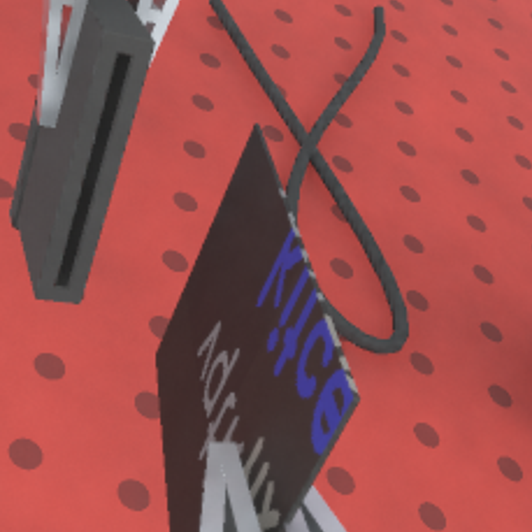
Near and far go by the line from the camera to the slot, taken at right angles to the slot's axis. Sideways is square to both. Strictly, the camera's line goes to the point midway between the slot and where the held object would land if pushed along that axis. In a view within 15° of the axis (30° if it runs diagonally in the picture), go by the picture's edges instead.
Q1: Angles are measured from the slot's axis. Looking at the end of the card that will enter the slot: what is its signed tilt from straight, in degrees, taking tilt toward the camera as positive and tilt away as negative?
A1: -7°

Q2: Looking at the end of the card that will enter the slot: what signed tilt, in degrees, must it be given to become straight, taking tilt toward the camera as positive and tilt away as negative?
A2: 7°

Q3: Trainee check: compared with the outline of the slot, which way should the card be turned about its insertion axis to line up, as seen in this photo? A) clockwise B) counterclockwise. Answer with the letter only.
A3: B

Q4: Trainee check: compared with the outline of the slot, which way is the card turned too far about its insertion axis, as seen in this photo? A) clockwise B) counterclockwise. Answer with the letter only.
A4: A

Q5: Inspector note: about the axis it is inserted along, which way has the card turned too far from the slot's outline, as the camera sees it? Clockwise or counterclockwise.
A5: clockwise

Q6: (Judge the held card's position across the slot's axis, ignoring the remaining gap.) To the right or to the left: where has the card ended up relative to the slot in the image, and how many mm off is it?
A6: To the right, 15.2 mm

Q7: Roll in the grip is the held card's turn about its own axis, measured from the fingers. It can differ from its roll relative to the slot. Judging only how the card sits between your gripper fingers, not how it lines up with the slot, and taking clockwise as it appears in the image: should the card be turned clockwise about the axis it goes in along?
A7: No

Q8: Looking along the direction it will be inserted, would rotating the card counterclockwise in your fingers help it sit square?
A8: Yes

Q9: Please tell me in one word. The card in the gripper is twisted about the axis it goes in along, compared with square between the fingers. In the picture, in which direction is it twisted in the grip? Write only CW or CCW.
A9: CW

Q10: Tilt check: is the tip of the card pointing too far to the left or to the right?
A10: right

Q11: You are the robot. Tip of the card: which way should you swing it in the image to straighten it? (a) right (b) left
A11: b

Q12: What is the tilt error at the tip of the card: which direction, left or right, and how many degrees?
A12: Right, 8°

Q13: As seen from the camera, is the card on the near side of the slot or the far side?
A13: far

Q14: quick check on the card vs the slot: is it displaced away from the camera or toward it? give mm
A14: away from the camera, 9.0 mm
